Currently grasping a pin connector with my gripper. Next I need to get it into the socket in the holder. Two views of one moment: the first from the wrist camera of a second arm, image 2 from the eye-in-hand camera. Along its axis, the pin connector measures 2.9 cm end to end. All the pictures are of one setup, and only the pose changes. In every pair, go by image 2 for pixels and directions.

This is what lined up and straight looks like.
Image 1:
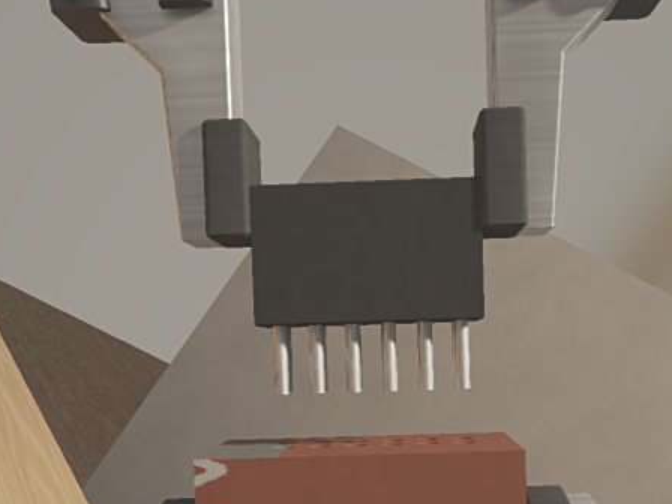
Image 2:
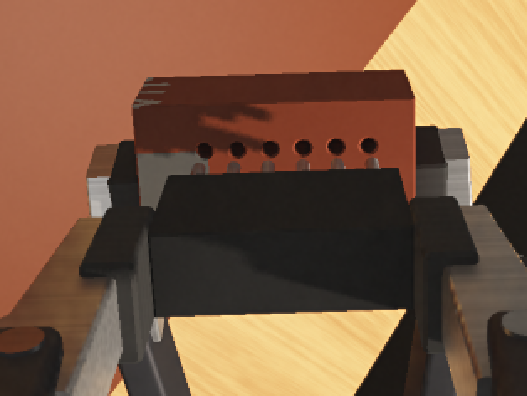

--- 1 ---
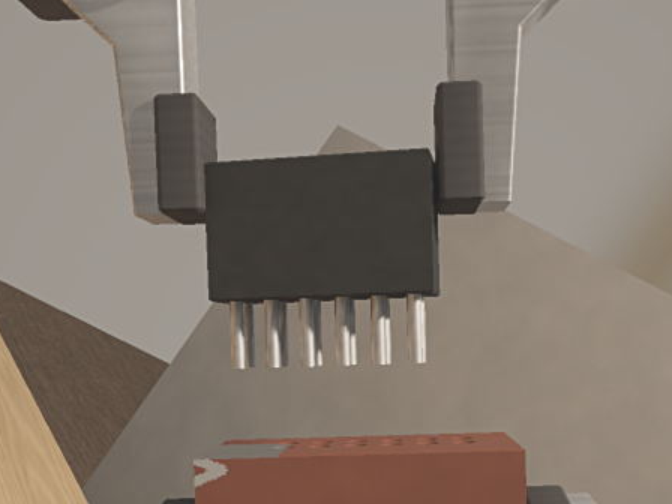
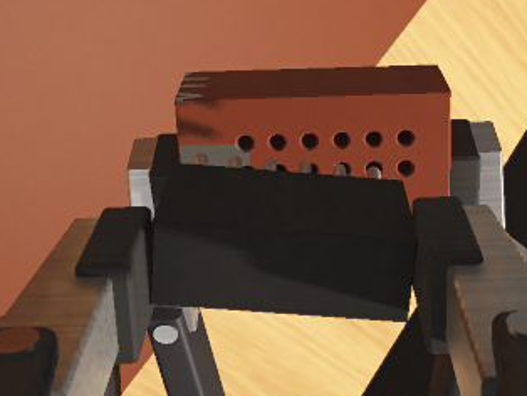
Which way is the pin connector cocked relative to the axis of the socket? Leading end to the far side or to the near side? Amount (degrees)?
0 deg

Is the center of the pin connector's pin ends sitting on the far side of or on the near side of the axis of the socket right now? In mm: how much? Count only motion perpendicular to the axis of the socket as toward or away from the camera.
near side, 0.2 mm

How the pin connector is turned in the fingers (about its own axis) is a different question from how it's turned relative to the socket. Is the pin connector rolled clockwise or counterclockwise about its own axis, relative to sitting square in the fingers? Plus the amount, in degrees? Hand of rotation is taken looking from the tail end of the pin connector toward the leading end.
clockwise, 7 deg

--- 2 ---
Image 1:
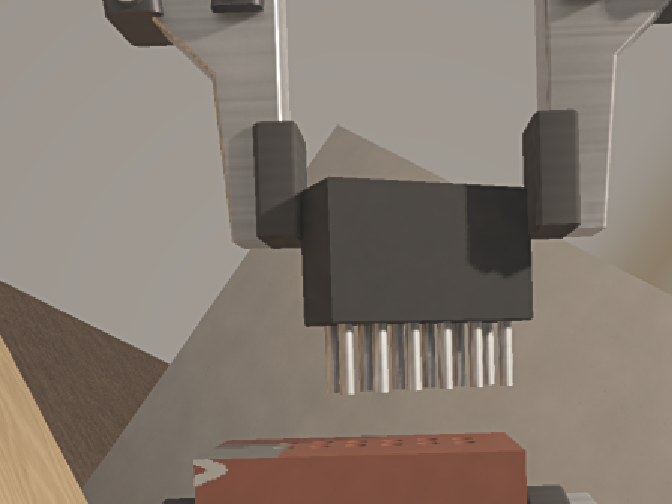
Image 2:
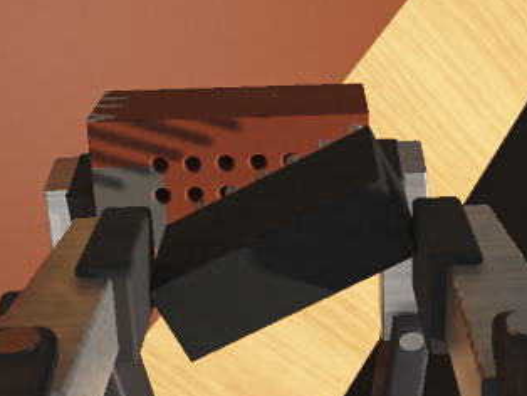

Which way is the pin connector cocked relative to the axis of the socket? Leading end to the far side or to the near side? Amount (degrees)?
0 deg

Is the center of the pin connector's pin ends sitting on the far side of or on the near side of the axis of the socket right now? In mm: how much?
near side, 3.0 mm

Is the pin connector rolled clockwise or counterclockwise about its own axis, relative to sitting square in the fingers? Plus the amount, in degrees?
counterclockwise, 26 deg
